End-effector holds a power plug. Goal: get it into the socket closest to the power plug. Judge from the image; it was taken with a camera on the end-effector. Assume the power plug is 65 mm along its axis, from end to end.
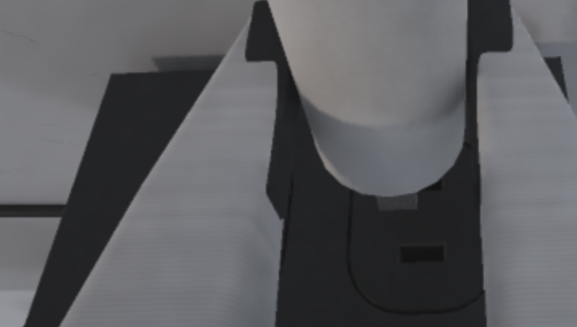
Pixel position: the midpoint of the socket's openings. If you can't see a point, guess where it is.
(421, 216)
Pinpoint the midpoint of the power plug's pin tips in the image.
(399, 170)
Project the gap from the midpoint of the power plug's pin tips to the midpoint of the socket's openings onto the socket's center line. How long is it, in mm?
10.0 mm
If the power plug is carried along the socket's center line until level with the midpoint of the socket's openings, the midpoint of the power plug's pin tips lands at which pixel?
(403, 194)
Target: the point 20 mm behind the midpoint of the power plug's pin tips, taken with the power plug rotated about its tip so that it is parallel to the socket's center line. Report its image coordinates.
(388, 109)
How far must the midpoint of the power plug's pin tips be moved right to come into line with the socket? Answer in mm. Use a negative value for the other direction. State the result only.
2.7
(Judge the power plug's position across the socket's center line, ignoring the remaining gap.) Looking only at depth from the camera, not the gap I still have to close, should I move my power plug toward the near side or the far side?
Toward the near side.
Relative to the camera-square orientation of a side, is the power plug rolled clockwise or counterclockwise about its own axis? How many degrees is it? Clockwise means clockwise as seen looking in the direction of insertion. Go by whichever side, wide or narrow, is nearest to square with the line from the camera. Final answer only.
8° clockwise
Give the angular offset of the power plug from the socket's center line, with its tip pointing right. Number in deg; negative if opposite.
-1
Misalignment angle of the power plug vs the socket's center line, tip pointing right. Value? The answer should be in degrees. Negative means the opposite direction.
-1
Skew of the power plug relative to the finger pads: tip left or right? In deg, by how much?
1° left
